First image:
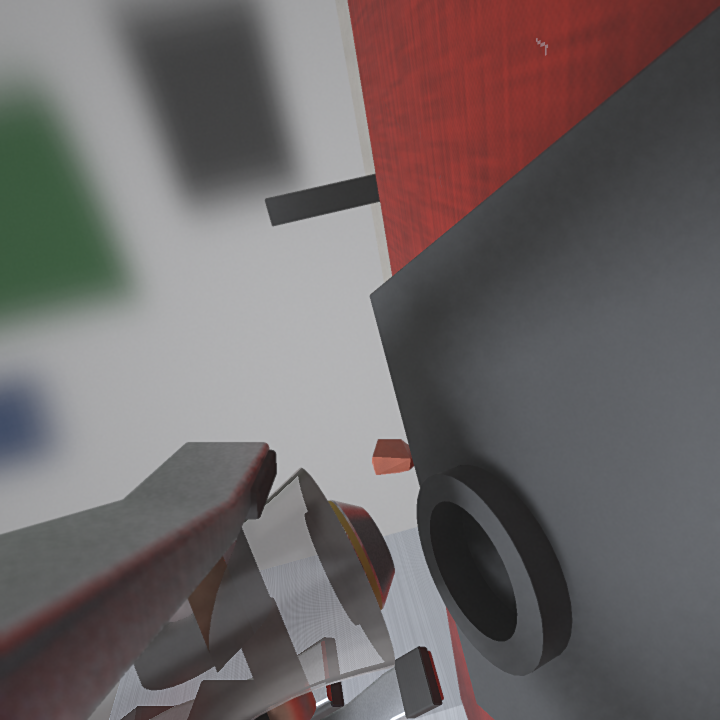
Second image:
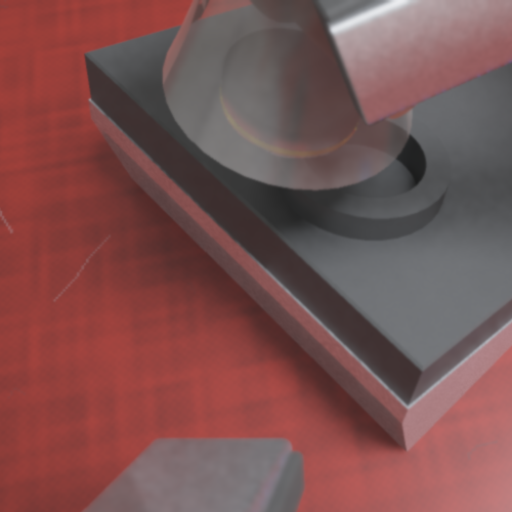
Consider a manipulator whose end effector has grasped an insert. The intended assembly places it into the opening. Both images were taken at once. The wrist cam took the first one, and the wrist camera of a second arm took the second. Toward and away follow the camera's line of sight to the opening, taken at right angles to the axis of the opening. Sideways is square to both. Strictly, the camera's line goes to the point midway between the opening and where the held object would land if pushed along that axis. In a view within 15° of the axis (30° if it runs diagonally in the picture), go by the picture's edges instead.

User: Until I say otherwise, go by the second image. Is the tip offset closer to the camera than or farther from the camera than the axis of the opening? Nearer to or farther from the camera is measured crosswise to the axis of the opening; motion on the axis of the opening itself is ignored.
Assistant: closer

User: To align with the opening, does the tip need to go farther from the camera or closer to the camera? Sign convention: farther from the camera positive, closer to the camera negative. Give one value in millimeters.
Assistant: 9.8

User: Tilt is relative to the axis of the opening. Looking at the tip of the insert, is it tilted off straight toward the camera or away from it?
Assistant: Away

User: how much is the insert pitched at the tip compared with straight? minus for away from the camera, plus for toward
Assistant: -8°
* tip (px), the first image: (375, 540)
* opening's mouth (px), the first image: (467, 568)
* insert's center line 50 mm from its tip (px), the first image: (169, 660)
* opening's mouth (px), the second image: (365, 153)
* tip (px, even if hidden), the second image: (287, 123)
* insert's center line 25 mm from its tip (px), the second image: (306, 29)
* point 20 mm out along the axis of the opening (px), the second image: (380, 82)
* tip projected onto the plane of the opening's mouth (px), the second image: (282, 168)
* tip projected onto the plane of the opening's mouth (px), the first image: (417, 523)

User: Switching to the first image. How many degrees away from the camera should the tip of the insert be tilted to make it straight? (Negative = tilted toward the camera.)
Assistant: 6°

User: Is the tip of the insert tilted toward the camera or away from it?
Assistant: toward

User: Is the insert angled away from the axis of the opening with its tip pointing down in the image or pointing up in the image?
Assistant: up

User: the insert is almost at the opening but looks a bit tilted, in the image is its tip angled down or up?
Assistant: its tip is angled up.
